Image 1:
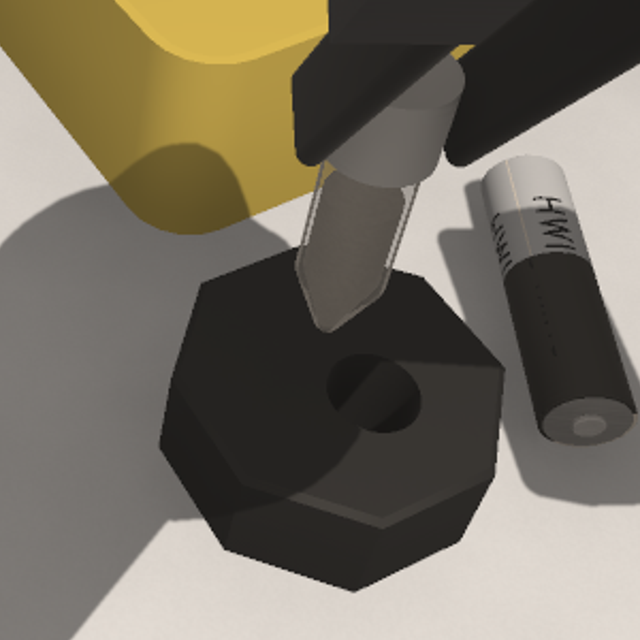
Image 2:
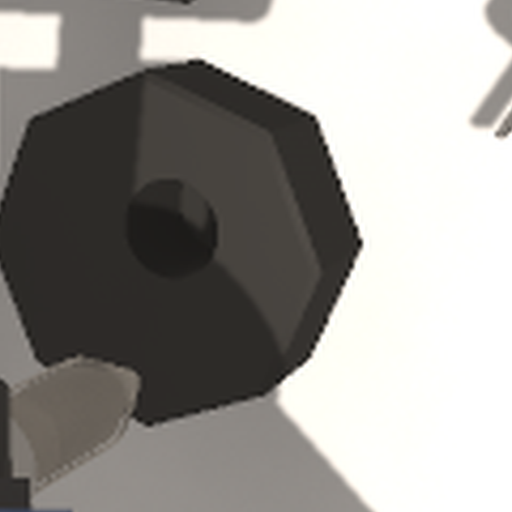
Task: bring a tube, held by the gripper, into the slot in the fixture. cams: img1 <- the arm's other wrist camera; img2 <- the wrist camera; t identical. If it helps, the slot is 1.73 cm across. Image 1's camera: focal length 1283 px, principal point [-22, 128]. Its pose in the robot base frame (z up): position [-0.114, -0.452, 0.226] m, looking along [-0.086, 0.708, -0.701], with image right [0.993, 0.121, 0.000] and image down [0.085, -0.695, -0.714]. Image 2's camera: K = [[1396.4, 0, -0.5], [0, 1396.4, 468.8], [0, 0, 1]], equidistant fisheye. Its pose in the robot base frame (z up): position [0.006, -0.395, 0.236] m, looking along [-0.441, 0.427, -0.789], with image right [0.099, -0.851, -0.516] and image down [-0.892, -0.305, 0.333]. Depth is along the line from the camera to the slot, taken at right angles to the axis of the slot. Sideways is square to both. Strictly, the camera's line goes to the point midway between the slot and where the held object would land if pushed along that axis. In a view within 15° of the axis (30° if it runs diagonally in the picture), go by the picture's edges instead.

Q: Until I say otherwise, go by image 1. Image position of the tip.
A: [325, 323]

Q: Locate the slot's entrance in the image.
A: [373, 392]

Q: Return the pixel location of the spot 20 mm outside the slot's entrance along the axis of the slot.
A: [398, 327]

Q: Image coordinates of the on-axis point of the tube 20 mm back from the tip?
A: [350, 240]

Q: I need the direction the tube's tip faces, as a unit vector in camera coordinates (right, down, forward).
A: [-0.01, 0.74, 0.67]

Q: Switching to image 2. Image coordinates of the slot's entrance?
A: [170, 229]

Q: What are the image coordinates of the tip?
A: [129, 380]

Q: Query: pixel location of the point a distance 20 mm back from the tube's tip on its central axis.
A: [60, 419]

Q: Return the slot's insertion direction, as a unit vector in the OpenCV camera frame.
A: [0.52, -0.33, 0.79]

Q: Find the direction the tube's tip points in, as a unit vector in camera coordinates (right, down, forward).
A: [0.55, -0.32, 0.77]

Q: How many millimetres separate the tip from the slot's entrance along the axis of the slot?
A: 31 mm

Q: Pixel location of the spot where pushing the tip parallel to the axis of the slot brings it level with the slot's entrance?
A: [210, 329]

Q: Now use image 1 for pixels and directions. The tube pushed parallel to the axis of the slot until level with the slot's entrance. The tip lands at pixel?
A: [292, 429]

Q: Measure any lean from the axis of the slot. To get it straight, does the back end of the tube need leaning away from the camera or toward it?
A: Toward the camera

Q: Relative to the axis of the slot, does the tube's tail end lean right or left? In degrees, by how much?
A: 0.8° left

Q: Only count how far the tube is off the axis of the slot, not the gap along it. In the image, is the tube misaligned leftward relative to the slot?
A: Yes

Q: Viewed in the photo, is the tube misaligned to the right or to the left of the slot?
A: Left

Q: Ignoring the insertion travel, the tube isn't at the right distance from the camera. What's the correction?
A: Move it farther from the camera.
